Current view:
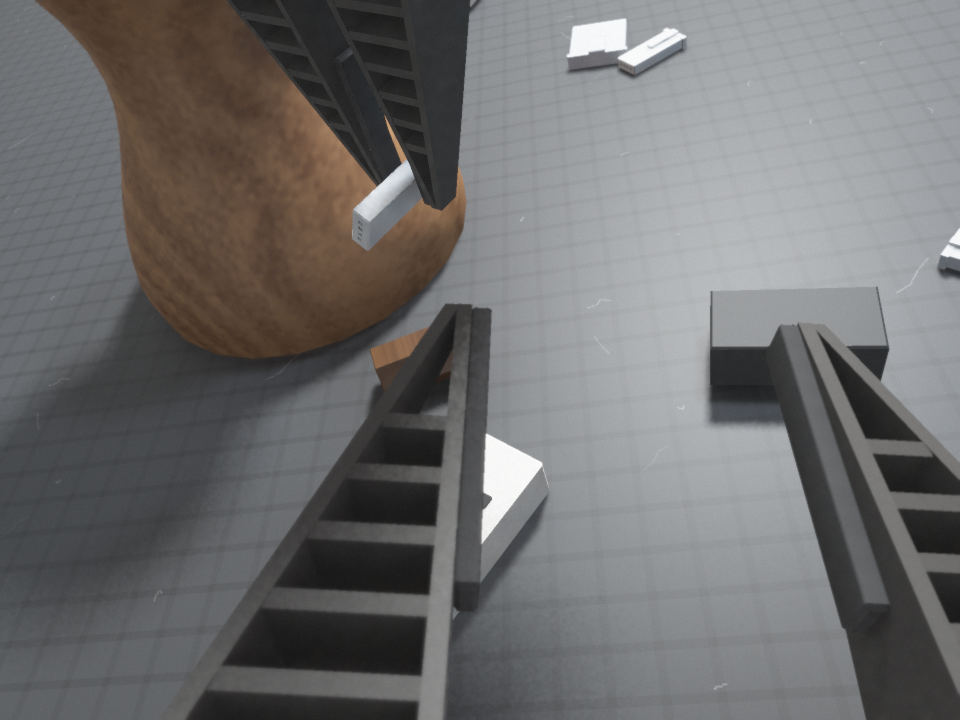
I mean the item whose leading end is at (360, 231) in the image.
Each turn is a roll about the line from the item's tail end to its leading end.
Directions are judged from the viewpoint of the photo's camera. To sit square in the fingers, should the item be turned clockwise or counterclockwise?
Counterclockwise
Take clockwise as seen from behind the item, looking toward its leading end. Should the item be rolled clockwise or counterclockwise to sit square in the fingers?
Clockwise
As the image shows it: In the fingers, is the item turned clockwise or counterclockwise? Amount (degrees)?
29.8° clockwise
